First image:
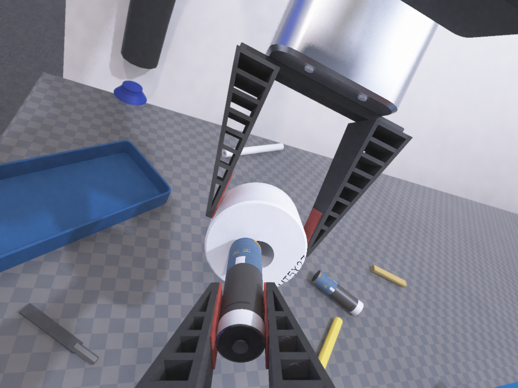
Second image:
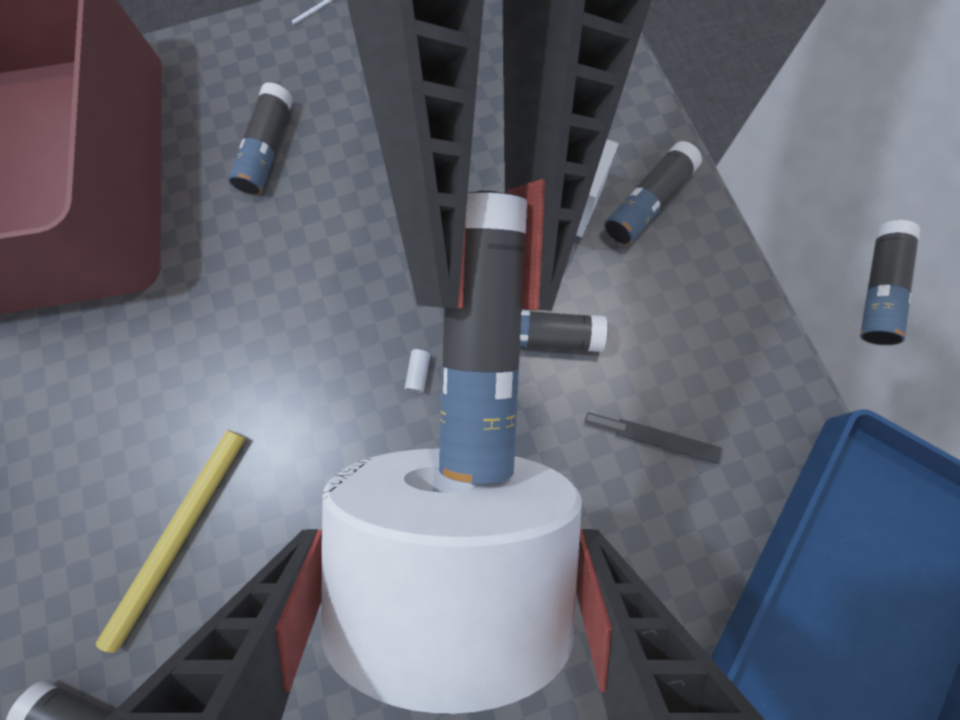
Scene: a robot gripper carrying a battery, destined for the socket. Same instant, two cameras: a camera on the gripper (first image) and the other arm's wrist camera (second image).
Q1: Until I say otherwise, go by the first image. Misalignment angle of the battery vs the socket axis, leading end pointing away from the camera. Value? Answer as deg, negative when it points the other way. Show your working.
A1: Leading end at [245, 251]
50 mm back along its center line: [242, 314]
If it were straight, that would be at [242, 314]
The difference has a component of 0.0 px further from the camera
At about 1.95 px/mm, that's 0.0 / 1.95 = 0.0 mm
Its back end leans asin(0.0 / 50) = 0° that way
Answer: 0
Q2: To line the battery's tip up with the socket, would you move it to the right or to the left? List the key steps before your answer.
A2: Leading end at [245, 251], socket at [258, 255]
Gap along the axis ≈ 2.1 mm
Pushed straight in, it lands at [245, 249]
Its miss has a component of 12.6 px to the left
Scale that way ≈ 1.71 px/mm
Offset = 12.6 / 1.71 = 7.4 mm
Answer: right
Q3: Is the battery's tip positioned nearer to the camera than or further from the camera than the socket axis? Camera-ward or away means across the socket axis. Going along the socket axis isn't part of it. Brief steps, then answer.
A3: The first image: leading end at [245, 251], socket at [258, 255]
The second image: leading end at [476, 471], socket at [442, 478]
Let g be the gap along the axis, d the offset away from the first image's camera, and s the offset to the right in the first image
s ≈ -7.4 mm
In the first image it looks -2.2 mm out along the axis: 0.52 g + 0.85 d + 0.03 s = -2.2
In the second image it looks 1.8 mm out along the axis: 0.94 g + 0.31 d - 0.12 s = 1.8
Solving: g = 2.2 mm, d = -3.7 mm
Answer: nearer
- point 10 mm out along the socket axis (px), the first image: [258, 264]
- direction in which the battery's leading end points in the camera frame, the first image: [0.00, -0.32, 0.95]
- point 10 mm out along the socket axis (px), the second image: [443, 438]
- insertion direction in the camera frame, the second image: [-0.04, 0.99, 0.10]
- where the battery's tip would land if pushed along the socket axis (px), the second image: [475, 480]
